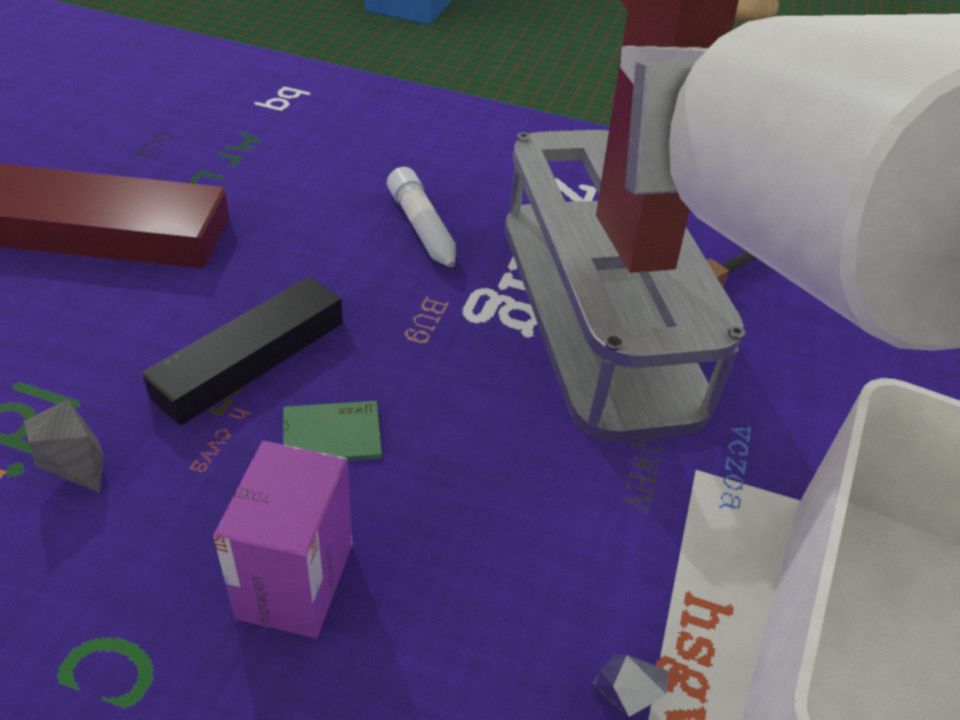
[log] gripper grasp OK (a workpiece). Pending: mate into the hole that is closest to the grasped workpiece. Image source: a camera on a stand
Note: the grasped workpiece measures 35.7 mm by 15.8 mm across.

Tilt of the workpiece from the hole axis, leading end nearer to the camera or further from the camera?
nearer

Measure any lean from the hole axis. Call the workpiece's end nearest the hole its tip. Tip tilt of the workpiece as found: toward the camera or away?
As found, the tip is tilted 5° toward the camera.

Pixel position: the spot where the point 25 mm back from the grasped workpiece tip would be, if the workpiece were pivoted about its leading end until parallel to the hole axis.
(649, 180)

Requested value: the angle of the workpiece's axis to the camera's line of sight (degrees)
60

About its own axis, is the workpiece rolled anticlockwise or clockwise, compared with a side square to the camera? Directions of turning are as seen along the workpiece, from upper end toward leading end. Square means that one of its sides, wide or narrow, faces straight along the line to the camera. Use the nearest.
anticlockwise

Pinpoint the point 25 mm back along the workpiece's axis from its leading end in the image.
(646, 176)

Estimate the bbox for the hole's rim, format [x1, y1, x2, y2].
[591, 254, 677, 330]

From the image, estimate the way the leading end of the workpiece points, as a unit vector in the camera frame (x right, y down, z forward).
[-0.05, 0.77, 0.63]

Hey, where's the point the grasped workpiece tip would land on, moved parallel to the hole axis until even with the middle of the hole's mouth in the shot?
(625, 275)

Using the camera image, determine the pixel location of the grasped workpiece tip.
(633, 244)

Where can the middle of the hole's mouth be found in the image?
(632, 290)

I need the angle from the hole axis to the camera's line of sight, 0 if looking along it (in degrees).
52

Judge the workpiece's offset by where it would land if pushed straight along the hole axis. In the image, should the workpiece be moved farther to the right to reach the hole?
Yes

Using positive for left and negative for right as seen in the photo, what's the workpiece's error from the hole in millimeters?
+3.4 mm

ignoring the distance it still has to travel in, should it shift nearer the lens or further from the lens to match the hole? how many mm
nearer the lens, 7.5 mm

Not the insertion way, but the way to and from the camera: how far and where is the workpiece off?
7.5 mm too far from the camera

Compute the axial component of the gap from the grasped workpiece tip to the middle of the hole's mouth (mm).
13.4

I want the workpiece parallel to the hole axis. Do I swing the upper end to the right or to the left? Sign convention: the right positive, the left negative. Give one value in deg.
2

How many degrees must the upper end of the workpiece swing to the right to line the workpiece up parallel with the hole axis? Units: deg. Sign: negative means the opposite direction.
2

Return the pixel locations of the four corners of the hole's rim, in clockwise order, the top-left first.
(591, 257), (639, 254), (677, 326), (624, 330)

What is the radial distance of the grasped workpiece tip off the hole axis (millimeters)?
8.2
